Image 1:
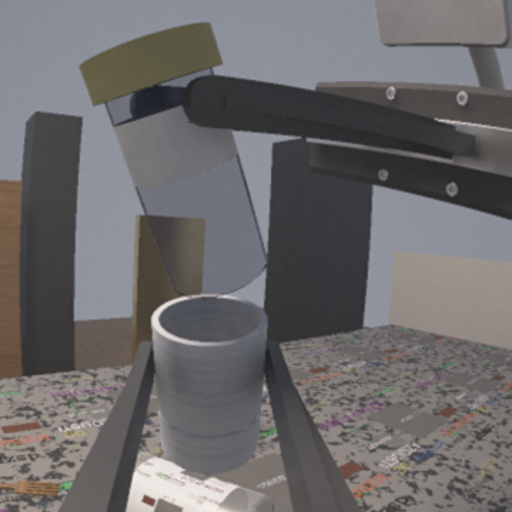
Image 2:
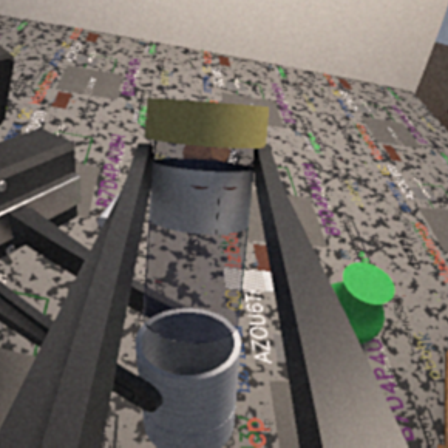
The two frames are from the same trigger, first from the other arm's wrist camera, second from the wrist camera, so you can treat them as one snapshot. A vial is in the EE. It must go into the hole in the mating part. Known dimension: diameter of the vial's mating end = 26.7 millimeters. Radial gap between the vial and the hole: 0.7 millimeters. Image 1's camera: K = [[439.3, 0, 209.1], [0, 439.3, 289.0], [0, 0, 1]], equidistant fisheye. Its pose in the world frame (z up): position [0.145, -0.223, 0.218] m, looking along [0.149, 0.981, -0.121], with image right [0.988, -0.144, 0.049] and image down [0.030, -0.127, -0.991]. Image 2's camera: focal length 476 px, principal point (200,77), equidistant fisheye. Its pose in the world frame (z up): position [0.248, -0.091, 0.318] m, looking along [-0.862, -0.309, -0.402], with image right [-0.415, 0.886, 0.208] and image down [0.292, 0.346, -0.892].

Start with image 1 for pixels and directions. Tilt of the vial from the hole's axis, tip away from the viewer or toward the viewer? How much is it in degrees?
6° away
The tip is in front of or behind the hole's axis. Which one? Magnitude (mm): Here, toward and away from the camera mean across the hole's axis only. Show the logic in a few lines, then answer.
Image 1: tip at (220,274), hole at (209,317)
Image 2: tip at (190,323), hole at (187,341)
Let g be the gap along the axis, d the offset away from image 1's camera, and s the offset to the right in image 1
s ≈ 2.9 mm
In image 1 it looks 11.6 mm out along the axis: 0.9 g + 0.44 d - 0.01 s = 11.6
In image 2 it looks 0.8 mm across the axis (right is positive): 0.82 d - 0.57 s = 0.8
Solving: g = 11.5 mm, d = 3.0 mm
Answer: 3.0 mm behind
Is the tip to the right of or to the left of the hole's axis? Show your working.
Tip at (220,274), hole at (209,317)
Gap along the axis ≈ 11.5 mm
Pushed straight in, it lands at (220,312)
Its miss has a component of 10.5 px to the right
Scale that way ≈ 3.61 px/mm
Offset = 10.5 / 3.61 = 2.9 mm
Answer: right
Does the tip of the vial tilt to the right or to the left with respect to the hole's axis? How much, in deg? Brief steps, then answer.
Tip at (220,274)
50 mm back along its center line: (160,92)
If it were straight, that would be at (221,83)
The difference has a component of 60.0 px to the left
At about 4.17 px/mm, that's 60.0 / 4.17 = 14.4 mm
Its tail end leans asin(14.4 / 50) = 17° that way, so its tip points to the right
Answer: 17° right
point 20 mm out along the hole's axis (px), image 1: (209,247)
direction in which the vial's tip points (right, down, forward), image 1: [0.29, 0.84, 0.45]
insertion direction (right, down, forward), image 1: [0.00, 0.92, 0.38]
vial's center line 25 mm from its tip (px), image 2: (197,241)
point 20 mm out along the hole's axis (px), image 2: (187,292)
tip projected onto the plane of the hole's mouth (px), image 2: (190,350)
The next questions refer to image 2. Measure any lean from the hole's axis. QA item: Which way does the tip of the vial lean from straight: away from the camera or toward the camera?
The tip leans 17° toward the camera.
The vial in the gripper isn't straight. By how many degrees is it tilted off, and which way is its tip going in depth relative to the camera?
17°, tip toward the camera
